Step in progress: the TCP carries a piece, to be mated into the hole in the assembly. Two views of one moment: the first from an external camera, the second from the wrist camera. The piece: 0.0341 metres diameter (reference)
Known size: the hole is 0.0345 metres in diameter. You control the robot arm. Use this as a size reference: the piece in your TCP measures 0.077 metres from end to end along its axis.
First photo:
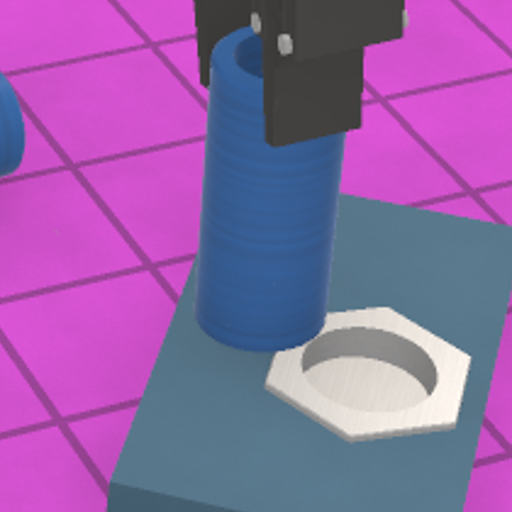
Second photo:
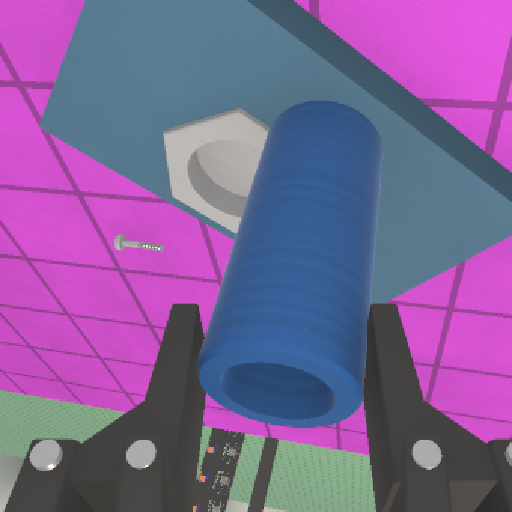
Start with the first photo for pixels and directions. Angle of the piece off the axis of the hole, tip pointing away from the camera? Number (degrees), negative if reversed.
-1.0
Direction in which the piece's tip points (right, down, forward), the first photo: [0.04, 0.76, 0.64]
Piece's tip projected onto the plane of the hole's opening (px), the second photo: (324, 149)
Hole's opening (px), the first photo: (369, 368)
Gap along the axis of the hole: 1.1 mm
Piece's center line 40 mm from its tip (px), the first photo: (271, 184)
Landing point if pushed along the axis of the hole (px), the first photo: (259, 316)
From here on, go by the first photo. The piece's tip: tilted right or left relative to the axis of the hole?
Right
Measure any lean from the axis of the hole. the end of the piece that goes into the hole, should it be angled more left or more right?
left
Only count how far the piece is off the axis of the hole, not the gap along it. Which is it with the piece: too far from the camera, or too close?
Too far from the camera, 14.3 mm.
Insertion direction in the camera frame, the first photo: [-0.01, 0.74, 0.67]
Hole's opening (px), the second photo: (238, 182)
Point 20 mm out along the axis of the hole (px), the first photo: (381, 306)
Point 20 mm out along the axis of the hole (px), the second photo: (221, 227)
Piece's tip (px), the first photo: (259, 313)
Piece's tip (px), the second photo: (323, 151)
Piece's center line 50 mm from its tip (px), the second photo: (297, 287)
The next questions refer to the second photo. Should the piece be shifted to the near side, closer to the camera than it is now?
No
